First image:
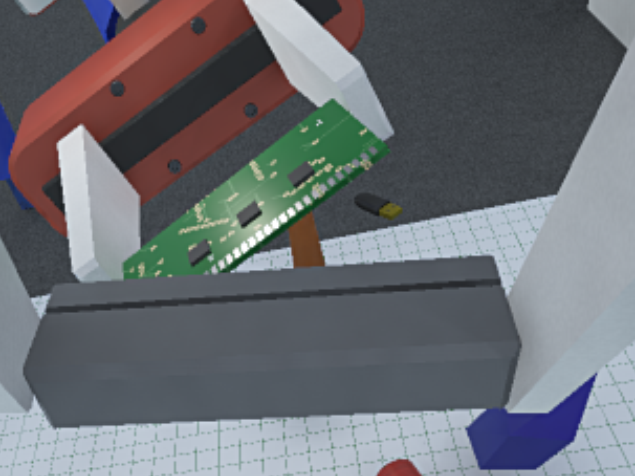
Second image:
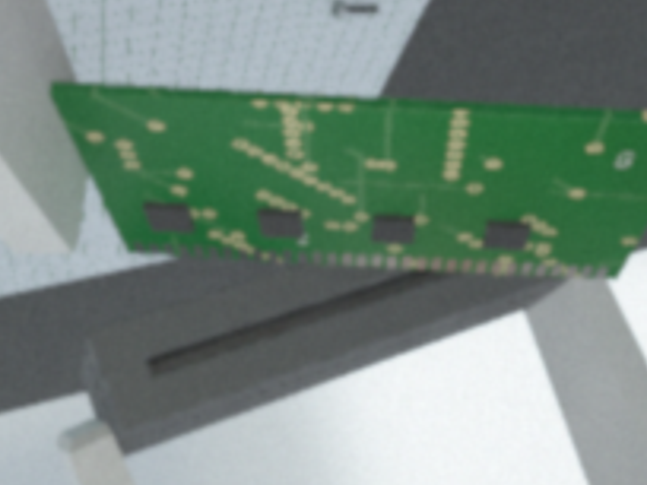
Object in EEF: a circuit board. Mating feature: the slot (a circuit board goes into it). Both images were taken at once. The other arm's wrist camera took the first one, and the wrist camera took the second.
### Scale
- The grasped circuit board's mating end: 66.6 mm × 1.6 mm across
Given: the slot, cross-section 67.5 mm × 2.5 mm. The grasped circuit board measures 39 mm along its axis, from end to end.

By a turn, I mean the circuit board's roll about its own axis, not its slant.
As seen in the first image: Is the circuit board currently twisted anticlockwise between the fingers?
yes
